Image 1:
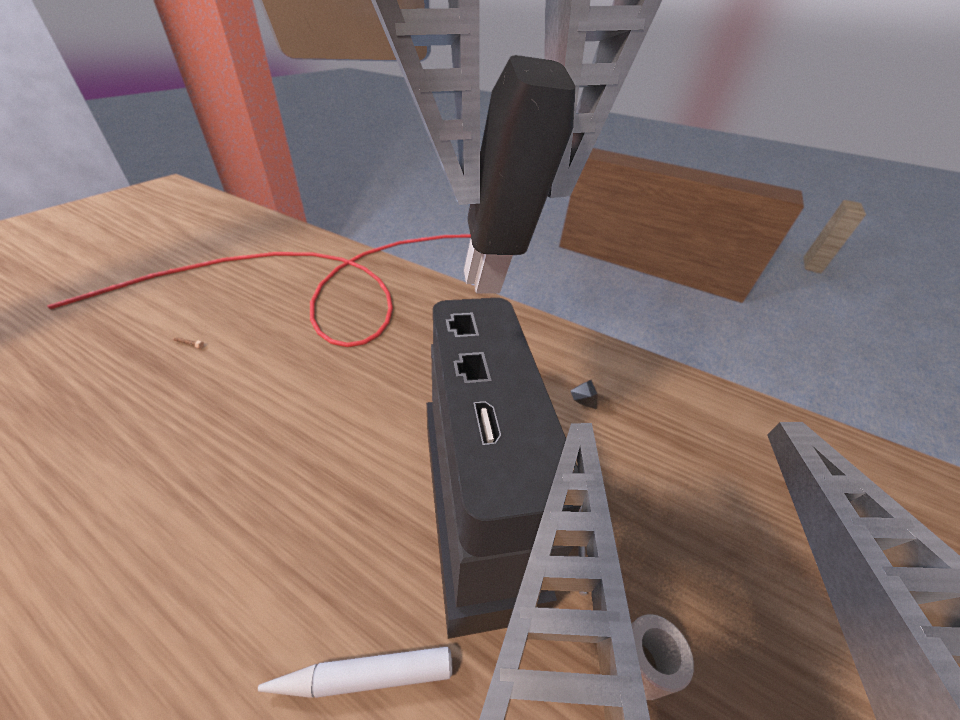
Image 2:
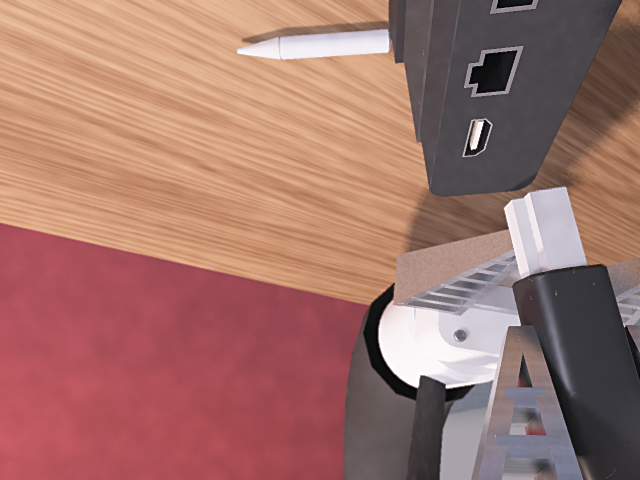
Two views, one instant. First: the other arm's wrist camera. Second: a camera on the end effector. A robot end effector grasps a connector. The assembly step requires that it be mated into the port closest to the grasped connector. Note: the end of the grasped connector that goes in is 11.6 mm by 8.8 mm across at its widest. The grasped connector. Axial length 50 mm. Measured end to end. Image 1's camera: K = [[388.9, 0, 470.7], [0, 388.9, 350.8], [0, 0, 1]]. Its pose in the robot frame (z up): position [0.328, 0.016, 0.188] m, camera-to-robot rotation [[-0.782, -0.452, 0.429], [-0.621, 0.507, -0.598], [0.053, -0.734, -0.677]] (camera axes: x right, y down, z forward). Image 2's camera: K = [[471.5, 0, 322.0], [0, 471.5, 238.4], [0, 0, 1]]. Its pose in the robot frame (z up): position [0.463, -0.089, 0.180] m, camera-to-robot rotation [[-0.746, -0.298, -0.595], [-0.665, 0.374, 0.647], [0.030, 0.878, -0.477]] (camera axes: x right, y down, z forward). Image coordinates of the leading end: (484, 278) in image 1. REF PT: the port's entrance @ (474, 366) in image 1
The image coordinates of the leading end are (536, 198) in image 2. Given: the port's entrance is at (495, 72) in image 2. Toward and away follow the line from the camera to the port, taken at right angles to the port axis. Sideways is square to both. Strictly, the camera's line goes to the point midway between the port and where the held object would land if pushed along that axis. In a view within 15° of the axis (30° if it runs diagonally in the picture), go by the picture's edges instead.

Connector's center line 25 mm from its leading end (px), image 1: (506, 199)
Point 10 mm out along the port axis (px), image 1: (476, 344)
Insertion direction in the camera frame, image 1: [-0.05, 0.73, 0.68]
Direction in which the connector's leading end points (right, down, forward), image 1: [-0.17, 0.54, 0.82]
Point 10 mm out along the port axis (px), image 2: (505, 105)
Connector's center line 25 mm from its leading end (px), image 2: (569, 328)
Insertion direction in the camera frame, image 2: [-0.03, -0.88, 0.48]
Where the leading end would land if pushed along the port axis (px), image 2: (499, 72)
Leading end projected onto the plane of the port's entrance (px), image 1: (476, 366)
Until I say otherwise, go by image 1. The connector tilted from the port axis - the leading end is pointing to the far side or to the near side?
Far side
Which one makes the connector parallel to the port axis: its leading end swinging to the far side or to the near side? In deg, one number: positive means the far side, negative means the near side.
-13
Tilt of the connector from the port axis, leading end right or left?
Left
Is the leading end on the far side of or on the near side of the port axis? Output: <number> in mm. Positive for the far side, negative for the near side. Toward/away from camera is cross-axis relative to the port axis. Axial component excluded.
0.2
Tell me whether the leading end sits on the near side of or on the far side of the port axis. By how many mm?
0.2 mm to the far side
